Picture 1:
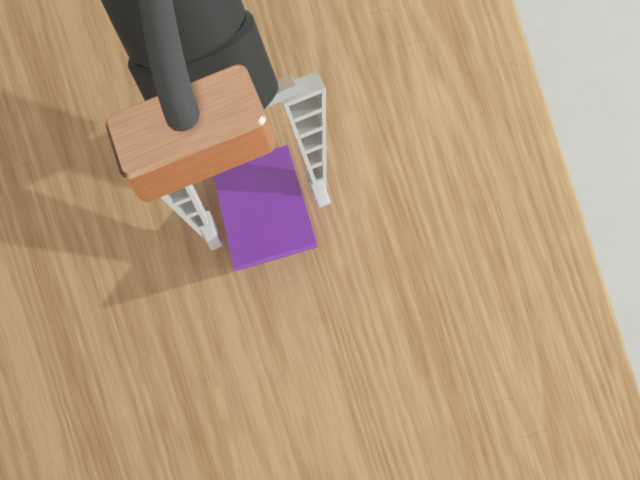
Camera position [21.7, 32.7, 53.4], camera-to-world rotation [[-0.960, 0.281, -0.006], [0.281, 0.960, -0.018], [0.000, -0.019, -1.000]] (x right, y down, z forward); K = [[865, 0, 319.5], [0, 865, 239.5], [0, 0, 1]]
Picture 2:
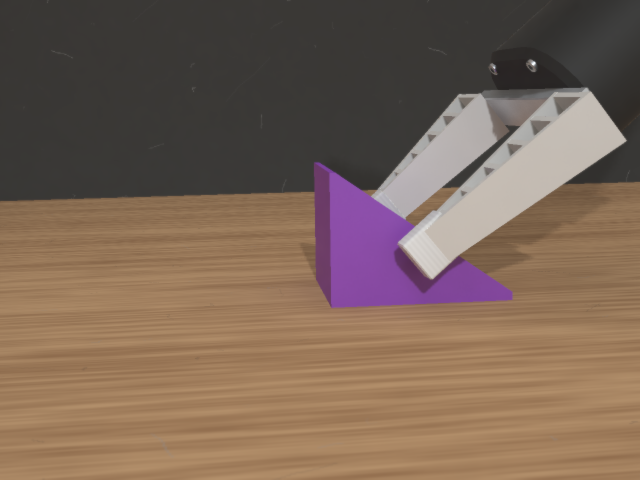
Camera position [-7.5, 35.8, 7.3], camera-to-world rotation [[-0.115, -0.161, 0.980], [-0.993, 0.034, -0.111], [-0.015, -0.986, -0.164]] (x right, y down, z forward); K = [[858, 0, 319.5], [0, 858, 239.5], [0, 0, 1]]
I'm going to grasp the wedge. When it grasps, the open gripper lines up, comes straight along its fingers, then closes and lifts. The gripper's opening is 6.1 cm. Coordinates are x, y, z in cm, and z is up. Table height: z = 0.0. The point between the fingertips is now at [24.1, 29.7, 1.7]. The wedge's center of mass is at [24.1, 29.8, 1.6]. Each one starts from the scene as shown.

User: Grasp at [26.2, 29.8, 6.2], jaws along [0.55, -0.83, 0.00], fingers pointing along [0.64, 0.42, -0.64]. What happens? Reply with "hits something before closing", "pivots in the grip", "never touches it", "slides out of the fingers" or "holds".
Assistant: never touches it

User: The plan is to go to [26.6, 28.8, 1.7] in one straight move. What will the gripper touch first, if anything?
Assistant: The wedge

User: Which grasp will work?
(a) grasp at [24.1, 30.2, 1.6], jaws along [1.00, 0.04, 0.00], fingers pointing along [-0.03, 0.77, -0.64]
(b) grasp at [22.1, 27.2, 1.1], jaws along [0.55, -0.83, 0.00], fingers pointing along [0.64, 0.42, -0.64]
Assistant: (a)

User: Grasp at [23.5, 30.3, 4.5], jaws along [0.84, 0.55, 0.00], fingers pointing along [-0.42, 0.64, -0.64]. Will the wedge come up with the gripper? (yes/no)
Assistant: no

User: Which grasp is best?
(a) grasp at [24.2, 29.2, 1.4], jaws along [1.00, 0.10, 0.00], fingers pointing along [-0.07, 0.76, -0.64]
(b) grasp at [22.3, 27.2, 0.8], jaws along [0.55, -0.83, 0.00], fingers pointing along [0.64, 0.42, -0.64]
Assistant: (a)

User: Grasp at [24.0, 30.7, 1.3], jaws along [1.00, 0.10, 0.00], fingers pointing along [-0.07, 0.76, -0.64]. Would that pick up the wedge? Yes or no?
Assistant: Yes

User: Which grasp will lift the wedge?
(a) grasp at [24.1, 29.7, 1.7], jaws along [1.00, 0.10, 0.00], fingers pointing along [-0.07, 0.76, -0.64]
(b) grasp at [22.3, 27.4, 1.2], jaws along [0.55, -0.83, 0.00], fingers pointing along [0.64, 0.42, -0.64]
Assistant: (a)
